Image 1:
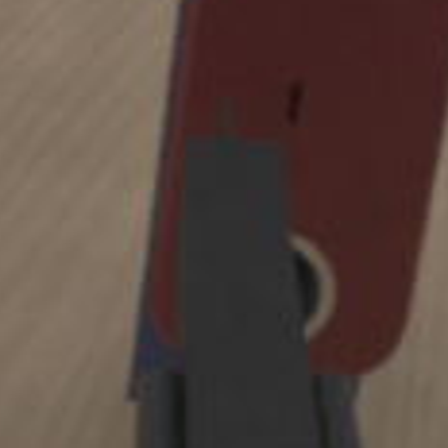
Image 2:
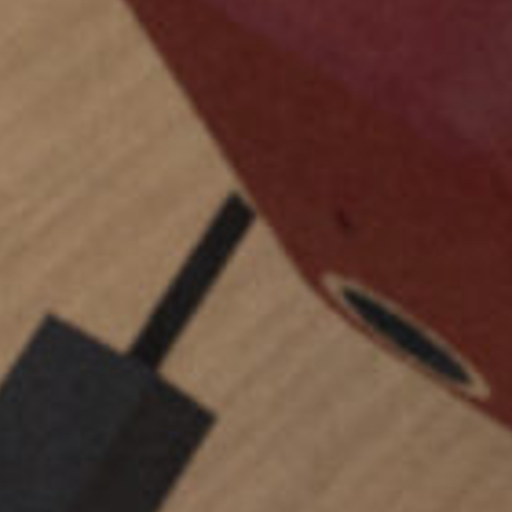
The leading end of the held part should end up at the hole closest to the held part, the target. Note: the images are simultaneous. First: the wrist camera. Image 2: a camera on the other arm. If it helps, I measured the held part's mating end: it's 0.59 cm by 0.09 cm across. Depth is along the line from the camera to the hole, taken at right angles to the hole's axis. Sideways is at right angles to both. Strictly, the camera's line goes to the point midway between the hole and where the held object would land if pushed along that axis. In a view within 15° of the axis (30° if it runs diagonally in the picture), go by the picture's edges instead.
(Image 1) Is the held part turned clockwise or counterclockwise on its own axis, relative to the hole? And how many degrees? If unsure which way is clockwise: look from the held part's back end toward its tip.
4° counterclockwise

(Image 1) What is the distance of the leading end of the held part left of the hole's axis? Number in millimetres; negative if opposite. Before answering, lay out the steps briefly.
Tip at (222, 114), hole at (293, 102)
Gap along the axis ≈ 2.6 mm
Pushed straight in, it lands at (223, 105)
Its miss has a component of 70.7 px left
Scale that way ≈ 7.41 px/mm
Offset = 70.7 / 7.41 = 9.5 mm
Answer: 9.5

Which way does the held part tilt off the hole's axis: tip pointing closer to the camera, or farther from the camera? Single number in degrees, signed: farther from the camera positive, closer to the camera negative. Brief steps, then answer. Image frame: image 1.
Tip at (222, 114)
50 mm back along its center line: (241, 397)
If it were straight, that would be at (210, 362)
The difference has a component of 36.4 px farther from the camera
At about 9.0 px/mm, that's 36.4 / 9.0 = 4.0 mm
Its back end leans asin(4.0 / 50) = 5° that way, so its tip points closer to the camera
Answer: -5
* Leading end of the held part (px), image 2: (243, 200)
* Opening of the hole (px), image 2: (343, 221)
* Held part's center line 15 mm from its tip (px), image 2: (144, 351)
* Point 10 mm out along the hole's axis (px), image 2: (270, 317)
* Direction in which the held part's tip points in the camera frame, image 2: [0.49, -0.83, 0.29]
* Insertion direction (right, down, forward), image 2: [0.55, -0.77, 0.33]
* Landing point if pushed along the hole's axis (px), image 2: (262, 176)

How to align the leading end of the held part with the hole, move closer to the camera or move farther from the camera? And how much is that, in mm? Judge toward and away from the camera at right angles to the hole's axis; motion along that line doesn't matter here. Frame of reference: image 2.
5.5 mm closer

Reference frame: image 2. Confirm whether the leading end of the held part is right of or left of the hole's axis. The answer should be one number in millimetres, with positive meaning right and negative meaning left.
-7.8

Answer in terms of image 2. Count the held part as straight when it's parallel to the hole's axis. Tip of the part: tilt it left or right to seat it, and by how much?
Right by 5°
